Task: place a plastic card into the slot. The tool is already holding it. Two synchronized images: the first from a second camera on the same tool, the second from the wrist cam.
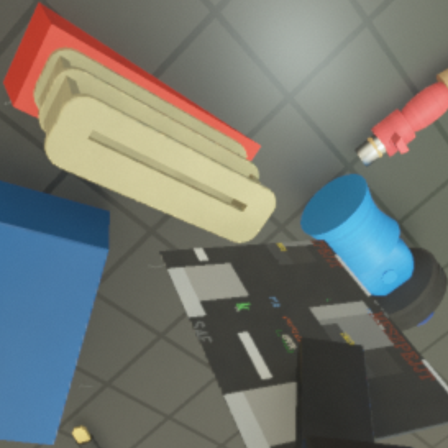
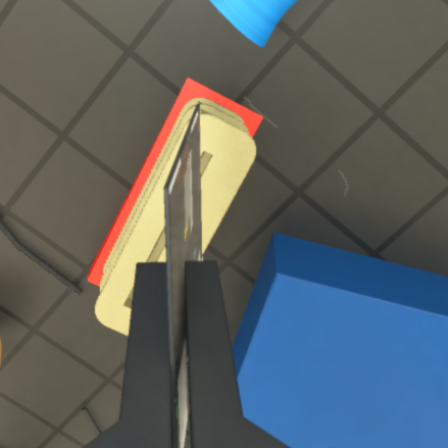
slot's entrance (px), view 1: (175, 175)
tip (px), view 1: (246, 245)
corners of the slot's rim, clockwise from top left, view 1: (92, 129), (247, 205), (242, 212), (87, 138)
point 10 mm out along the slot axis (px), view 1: (183, 191)
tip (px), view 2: (199, 205)
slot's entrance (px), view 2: (166, 233)
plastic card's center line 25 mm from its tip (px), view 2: (194, 234)
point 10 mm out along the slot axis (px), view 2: (166, 243)
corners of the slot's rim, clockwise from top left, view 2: (203, 150), (212, 155), (131, 309), (123, 305)
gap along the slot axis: 27 mm
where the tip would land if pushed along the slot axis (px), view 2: (196, 181)
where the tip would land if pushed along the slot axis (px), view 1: (222, 200)
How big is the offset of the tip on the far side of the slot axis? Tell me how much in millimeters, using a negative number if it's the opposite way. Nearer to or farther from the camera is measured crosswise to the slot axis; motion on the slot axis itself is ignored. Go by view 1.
16
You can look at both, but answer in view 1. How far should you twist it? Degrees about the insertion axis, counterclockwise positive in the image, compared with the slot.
-28.3
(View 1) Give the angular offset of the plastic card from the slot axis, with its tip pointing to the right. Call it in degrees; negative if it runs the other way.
-2.6
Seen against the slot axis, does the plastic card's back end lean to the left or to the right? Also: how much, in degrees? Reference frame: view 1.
2.6° right
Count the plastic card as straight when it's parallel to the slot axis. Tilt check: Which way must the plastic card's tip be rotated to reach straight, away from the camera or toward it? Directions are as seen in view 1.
The tip must be rotated 4.6° toward the camera.
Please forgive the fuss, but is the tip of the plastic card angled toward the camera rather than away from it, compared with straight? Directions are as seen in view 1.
No
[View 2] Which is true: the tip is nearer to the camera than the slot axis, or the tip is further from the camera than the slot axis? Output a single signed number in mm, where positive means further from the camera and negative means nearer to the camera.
-16
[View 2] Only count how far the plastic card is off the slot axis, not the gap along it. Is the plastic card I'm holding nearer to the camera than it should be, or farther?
It's nearer than it should be.
